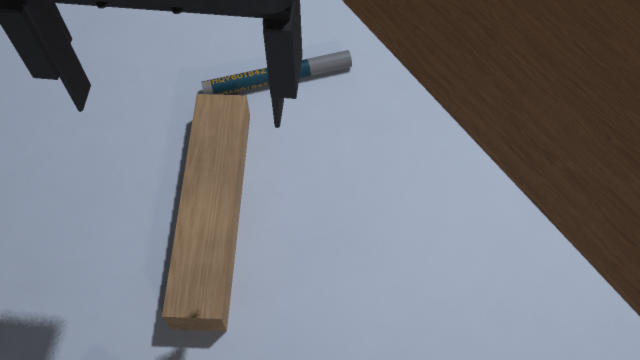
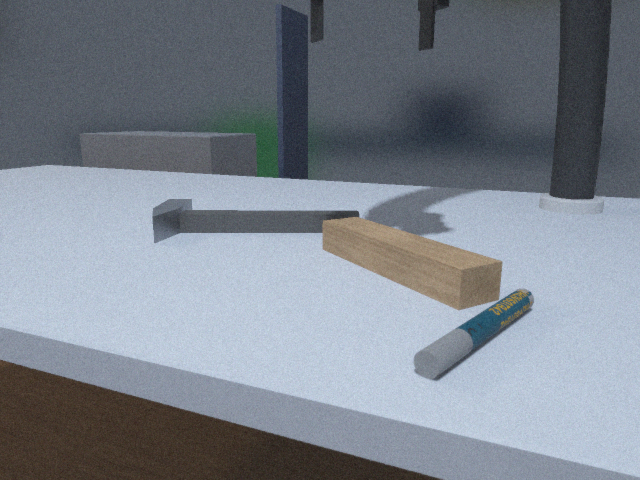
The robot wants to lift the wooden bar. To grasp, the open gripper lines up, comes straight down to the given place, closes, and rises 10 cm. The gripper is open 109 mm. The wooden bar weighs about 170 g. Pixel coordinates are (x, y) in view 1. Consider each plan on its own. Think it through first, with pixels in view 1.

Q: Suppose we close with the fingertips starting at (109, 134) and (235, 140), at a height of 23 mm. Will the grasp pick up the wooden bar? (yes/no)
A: Way in: a finger hits the wooden bar at (234, 144).
Answer: no

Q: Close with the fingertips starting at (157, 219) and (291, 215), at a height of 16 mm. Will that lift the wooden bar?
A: Way in: clear.
The fingers overlap it by 16 mm from their tips.
Width at the pads: 43 mm
Once gripped, the pads press on it head-on.
Weight: about 170 g
Center of mass: (210, 205), 12 mm horizontally from the middle of where it's gripped
The pads can hold that.
Answer: Yes.

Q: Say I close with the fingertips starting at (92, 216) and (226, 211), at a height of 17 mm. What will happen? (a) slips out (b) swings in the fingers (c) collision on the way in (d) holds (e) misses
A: Way in: a finger hits the wooden bar at (225, 213).
Answer: c

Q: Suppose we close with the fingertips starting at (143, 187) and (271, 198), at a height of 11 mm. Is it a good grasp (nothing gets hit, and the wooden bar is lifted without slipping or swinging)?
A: Way in: clear.
The fingers overlap it by 21 mm from their tips.
Width at the pads: 44 mm
Once gripped, the pads press on it head-on.
Weight: about 170 g
Center of mass: (210, 205), 14 mm horizontally from the middle of where it's gripped
The pads can hold that.
Answer: Yes
